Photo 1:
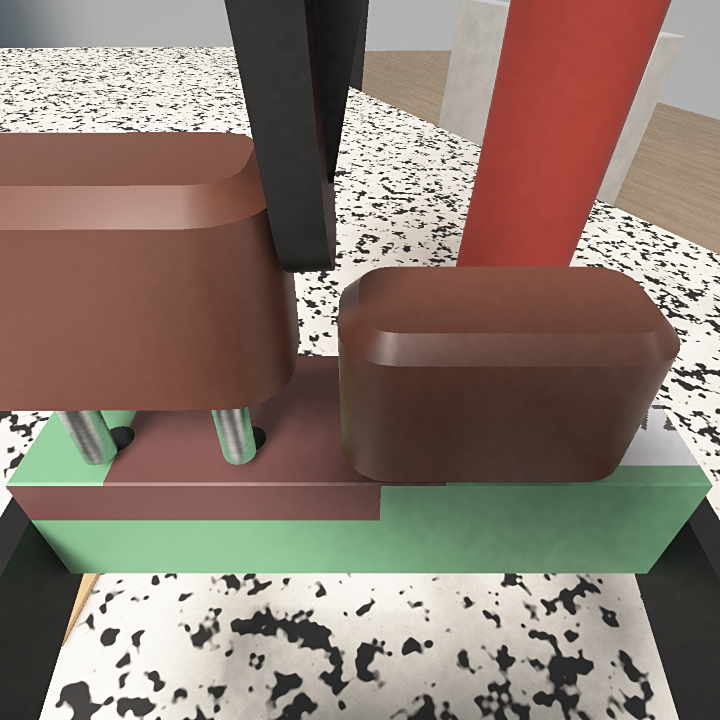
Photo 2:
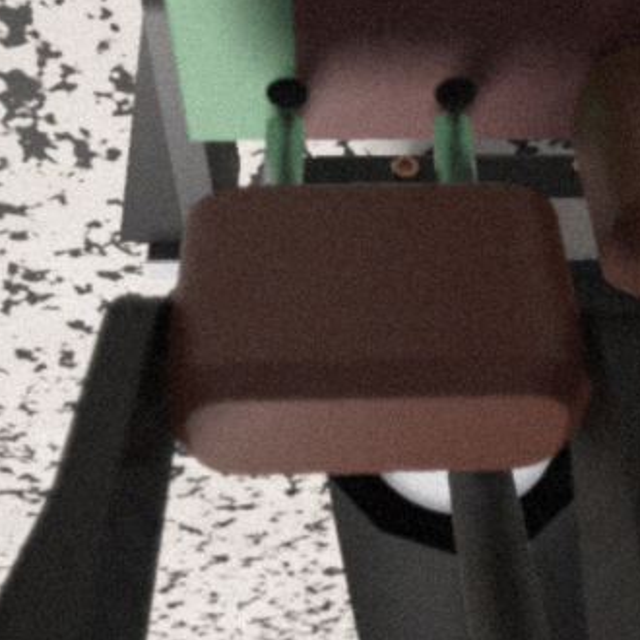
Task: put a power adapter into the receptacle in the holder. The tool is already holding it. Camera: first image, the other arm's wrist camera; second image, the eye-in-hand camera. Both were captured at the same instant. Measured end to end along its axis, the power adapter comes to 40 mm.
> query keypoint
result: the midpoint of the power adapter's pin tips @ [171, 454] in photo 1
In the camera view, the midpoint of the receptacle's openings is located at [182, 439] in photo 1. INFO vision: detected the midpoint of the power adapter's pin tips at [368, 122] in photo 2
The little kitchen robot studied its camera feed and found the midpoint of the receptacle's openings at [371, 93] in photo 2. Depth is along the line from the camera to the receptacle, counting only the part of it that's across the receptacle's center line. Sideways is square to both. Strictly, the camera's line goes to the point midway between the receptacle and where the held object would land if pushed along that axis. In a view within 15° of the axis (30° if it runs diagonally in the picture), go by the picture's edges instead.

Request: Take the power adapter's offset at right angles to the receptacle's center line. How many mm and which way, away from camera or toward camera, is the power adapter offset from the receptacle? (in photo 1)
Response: 3 mm toward the camera.
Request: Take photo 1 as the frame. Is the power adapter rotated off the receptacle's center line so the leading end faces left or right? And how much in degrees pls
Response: 0°
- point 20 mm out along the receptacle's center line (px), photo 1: [144, 326]
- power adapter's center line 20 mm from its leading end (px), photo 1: [127, 338]
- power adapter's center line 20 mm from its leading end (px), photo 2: [372, 260]
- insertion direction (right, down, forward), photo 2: [-0.04, -0.75, 0.66]
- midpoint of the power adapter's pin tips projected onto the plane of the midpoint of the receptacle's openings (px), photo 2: [367, 116]
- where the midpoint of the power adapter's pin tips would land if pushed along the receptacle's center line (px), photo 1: [172, 459]
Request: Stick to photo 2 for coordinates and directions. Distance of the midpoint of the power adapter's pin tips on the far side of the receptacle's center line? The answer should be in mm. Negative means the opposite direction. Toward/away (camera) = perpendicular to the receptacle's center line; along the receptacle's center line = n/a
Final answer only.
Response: 4
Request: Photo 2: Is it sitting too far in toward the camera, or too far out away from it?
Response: Too far out away from it
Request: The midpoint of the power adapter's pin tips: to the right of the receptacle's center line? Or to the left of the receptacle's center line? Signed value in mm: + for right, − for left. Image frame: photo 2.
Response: -1
